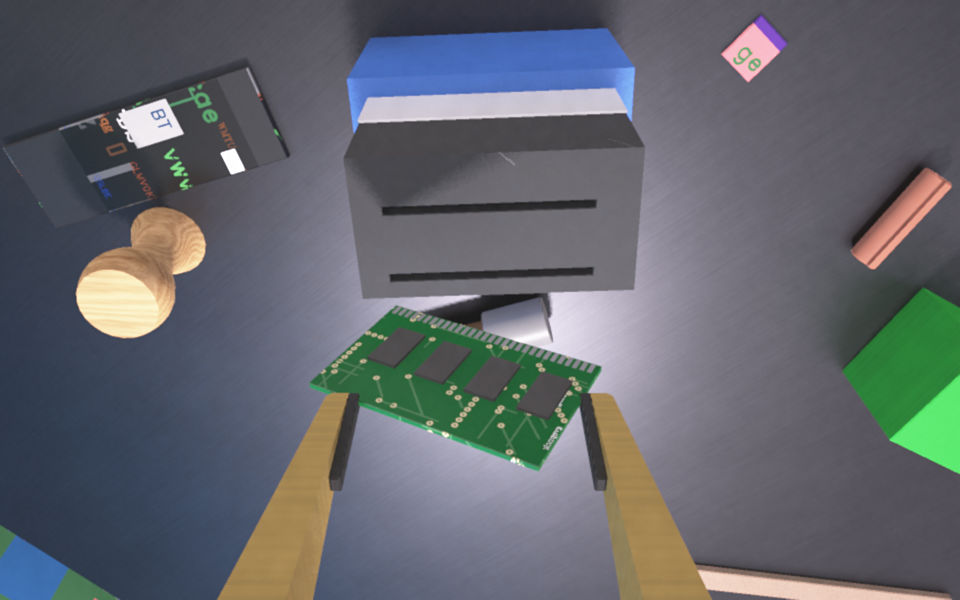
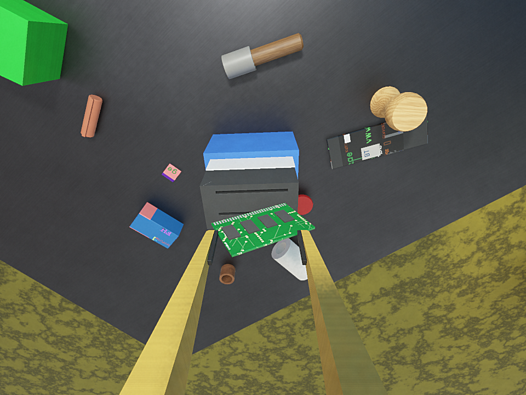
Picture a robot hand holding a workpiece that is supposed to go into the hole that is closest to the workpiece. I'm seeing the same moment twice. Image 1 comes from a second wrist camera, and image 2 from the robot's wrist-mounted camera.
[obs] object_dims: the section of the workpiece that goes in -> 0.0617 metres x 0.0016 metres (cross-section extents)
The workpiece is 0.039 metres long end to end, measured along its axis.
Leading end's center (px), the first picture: (492, 335)
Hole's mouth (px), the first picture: (491, 274)
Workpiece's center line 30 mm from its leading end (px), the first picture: (436, 401)
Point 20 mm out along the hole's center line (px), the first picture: (492, 308)
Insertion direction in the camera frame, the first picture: [0.00, -0.51, 0.86]
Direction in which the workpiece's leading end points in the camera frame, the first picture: [0.47, -0.49, 0.74]
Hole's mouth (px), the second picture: (251, 191)
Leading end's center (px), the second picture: (250, 213)
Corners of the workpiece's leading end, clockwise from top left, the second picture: (212, 222), (283, 203), (283, 204), (212, 224)
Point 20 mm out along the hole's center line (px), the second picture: (250, 203)
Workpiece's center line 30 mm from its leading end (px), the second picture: (269, 233)
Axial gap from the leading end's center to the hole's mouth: 33.9 mm
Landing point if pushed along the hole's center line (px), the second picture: (251, 191)
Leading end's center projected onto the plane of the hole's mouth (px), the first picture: (491, 274)

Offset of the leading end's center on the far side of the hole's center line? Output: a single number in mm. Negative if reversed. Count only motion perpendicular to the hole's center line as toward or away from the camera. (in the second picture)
0.0

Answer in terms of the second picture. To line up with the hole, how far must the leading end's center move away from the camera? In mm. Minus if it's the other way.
0.0

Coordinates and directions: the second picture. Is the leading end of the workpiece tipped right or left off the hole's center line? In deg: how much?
Left, 28°

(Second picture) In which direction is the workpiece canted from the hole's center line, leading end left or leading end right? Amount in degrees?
Left, 28°

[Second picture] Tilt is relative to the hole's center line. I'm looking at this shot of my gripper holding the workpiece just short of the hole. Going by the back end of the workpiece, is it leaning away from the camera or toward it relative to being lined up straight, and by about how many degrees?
Toward the camera, 5°

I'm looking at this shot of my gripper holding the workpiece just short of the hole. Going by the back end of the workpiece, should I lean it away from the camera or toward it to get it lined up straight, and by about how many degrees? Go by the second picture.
Away from the camera, 5°

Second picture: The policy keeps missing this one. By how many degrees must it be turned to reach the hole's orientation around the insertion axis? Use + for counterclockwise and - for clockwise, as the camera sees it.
2°

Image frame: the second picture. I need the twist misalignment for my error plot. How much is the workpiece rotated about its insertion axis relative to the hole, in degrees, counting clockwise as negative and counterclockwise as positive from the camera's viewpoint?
-2°

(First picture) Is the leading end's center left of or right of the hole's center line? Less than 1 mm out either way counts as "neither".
neither

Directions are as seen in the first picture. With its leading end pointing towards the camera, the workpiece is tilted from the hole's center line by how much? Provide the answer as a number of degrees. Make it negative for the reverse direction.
1
